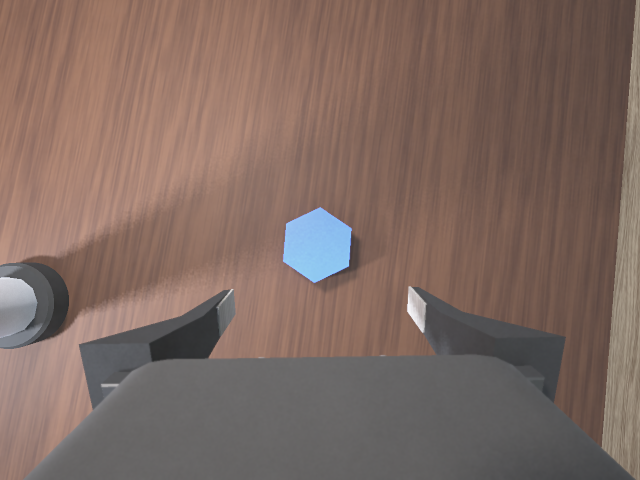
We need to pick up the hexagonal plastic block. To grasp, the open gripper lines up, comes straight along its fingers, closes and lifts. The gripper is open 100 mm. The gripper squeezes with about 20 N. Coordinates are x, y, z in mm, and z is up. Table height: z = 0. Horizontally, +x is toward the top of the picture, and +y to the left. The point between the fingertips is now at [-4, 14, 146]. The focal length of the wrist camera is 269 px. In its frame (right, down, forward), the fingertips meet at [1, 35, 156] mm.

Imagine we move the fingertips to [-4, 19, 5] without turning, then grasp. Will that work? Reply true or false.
false
